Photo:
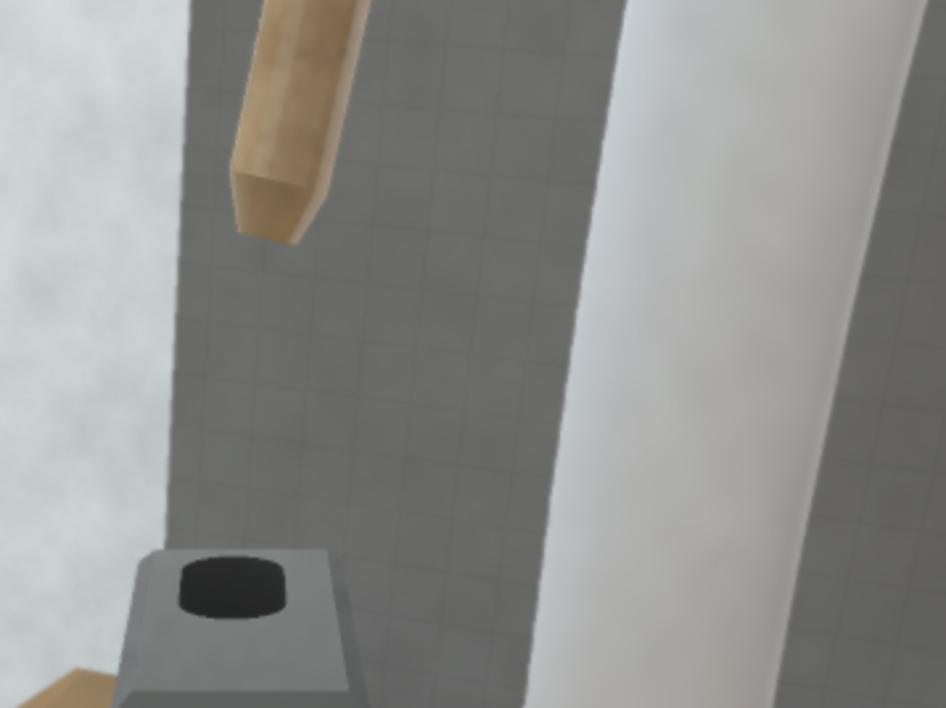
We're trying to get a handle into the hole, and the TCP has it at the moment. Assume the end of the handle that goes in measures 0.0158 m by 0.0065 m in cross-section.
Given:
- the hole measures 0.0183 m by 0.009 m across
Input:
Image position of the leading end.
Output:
(267, 238)
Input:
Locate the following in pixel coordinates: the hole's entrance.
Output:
(232, 586)
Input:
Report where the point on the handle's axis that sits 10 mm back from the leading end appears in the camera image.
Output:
(297, 99)
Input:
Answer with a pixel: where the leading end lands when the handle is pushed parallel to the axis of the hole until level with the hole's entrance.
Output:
(265, 607)
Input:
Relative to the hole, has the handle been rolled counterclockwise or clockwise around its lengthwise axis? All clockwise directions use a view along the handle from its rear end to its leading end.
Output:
Clockwise
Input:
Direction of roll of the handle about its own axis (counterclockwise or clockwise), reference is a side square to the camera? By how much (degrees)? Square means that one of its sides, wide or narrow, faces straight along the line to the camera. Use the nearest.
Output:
7° clockwise
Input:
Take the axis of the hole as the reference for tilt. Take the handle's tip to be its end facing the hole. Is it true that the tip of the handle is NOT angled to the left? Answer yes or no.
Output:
no
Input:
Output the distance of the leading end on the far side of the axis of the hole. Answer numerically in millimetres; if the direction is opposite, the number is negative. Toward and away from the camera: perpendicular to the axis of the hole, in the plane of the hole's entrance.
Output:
-5.8
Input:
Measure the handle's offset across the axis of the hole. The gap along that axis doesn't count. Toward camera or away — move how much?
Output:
5.8 mm away from the camera.
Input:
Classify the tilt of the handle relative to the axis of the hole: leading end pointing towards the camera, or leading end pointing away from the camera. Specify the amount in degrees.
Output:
6° towards
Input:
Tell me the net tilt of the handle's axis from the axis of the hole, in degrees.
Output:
14
